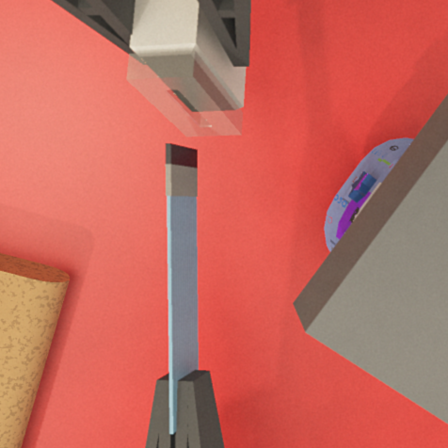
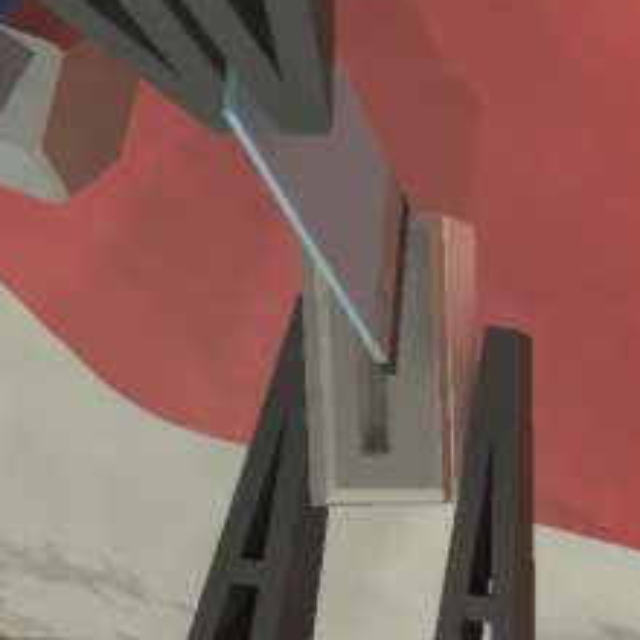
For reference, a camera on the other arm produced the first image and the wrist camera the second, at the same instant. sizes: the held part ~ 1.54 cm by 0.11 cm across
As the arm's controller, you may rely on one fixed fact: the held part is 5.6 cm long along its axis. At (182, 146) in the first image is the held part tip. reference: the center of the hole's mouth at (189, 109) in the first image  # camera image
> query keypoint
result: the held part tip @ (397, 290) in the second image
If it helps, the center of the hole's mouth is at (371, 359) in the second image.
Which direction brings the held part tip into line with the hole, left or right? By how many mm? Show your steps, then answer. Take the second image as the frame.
Tip at (397, 290), hole at (371, 359)
Gap along the axis ≈ 5.1 mm
Pushed straight in, it lands at (408, 293)
Its miss has a component of 38.8 px right
Scale that way ≈ 11.01 px/mm
Offset = 38.8 / 11.01 = 3.5 mm
Answer: left, 3.5 mm
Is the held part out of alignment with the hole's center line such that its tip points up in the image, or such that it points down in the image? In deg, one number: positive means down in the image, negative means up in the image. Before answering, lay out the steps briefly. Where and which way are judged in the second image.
Tip at (397, 290)
30 mm back along its center line: (327, 158)
If it were straight, that would be at (316, 274)
The difference has a component of 117.5 px up in the image
At about 13.85 px/mm, that's 117.5 / 13.85 = 8.5 mm
Its tail end leans asin(8.5 / 30) = 16° that way, so its tip points down in the image
Answer: 16
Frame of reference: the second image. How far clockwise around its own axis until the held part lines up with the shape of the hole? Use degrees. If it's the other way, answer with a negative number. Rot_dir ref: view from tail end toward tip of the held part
-4
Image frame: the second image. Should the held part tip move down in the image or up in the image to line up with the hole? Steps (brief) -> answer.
Tip at (397, 290), hole at (371, 359)
Gap along the axis ≈ 5.1 mm
Pushed straight in, it lands at (408, 293)
Its miss has a component of 66.4 px up in the image
Scale that way ≈ 11.19 px/mm
Offset = 66.4 / 11.19 = 5.9 mm
Answer: down
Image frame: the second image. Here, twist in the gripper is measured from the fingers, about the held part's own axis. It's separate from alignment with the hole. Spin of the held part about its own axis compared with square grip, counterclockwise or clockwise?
clockwise
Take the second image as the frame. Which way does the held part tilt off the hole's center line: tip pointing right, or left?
left
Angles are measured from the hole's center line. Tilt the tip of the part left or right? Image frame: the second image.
Right
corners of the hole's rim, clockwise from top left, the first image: (165, 91), (177, 90), (210, 126), (200, 126)
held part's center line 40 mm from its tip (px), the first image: (184, 343)
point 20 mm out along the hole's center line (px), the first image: (181, 209)
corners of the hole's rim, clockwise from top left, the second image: (355, 266), (380, 266), (387, 451), (362, 451)
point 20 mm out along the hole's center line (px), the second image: (319, 357)
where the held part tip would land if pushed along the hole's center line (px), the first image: (184, 122)
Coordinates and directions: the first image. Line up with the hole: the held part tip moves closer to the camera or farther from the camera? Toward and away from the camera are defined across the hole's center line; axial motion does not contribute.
closer
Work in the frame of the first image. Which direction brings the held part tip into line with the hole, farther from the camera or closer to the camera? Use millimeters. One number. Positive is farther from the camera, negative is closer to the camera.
-6.9
